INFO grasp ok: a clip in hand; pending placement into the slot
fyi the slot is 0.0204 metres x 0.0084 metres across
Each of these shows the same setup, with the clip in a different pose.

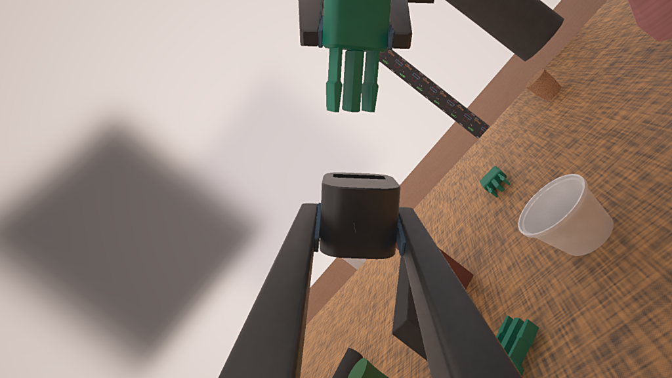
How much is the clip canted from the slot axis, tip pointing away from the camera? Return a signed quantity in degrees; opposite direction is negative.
5.2

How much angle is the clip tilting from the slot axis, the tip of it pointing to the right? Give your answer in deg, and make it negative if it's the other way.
-1.1

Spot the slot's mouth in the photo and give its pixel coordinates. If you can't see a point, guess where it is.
(359, 176)

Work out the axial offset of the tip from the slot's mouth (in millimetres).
24.7 mm

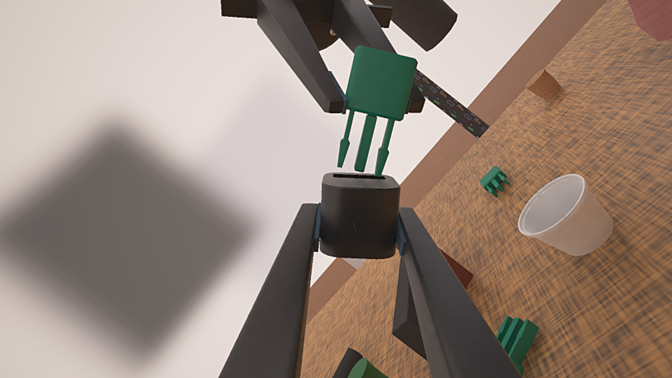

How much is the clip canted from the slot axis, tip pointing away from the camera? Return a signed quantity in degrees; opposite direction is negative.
-0.9

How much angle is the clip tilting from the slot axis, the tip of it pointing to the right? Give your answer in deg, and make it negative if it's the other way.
-10.3

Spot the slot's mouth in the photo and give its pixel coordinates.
(359, 176)

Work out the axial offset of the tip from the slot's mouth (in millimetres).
2.0 mm

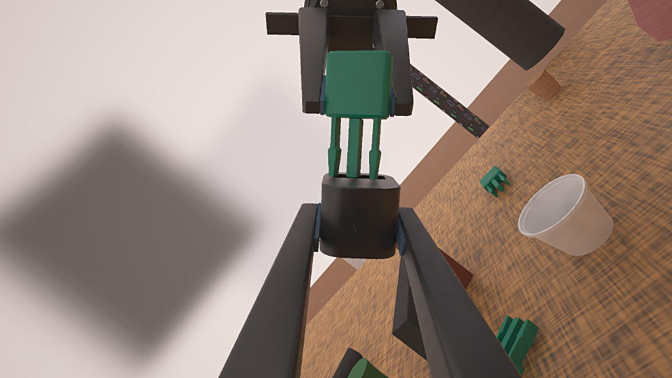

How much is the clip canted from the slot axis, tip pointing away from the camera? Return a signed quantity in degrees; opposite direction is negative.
-4.3

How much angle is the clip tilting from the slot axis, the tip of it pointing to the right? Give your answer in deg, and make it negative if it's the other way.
-0.2

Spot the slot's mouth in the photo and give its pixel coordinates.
(359, 176)

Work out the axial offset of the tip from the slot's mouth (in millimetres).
0.5 mm

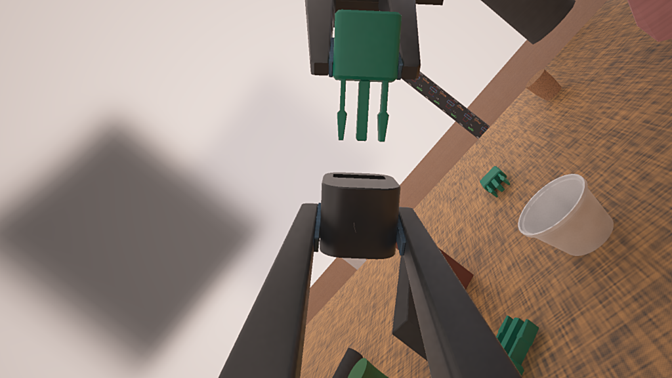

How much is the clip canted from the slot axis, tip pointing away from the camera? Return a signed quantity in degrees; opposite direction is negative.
0.0

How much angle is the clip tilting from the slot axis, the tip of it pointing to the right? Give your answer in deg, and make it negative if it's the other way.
0.0

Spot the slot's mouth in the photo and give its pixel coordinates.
(359, 176)

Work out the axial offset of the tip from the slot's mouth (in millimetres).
14.0 mm
